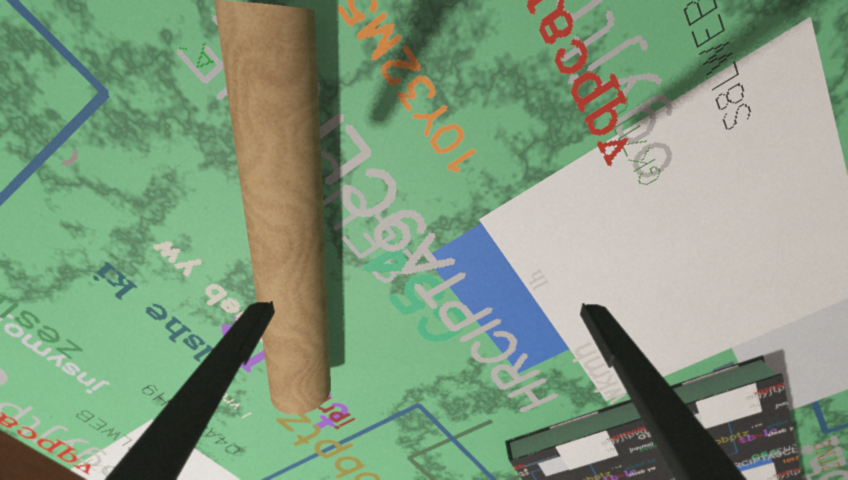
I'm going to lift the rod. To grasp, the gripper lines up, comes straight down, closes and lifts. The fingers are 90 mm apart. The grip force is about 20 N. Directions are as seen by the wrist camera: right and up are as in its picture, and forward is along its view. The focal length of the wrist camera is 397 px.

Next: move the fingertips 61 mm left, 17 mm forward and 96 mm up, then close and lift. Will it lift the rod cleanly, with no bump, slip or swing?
Yes

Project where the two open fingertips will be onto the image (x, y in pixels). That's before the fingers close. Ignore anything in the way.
(110, 11) and (377, 12)
